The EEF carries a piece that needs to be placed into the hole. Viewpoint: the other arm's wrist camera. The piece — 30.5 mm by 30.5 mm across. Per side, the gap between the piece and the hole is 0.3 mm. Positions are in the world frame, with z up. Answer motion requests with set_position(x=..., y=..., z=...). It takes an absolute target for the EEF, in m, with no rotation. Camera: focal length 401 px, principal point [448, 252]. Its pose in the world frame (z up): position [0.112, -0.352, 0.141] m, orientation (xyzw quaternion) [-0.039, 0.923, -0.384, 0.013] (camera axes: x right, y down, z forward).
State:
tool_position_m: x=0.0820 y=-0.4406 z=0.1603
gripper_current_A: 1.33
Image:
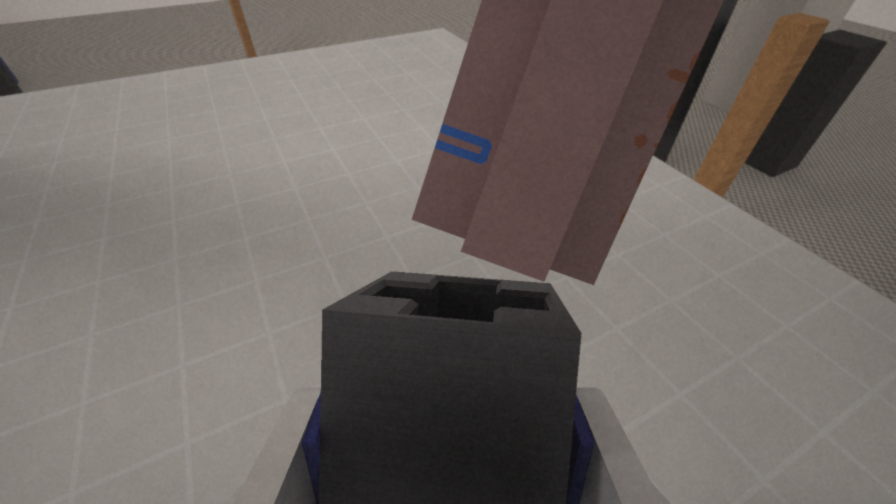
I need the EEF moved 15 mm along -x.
set_position(x=0.0670, y=-0.4406, z=0.1603)

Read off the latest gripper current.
1.33 A
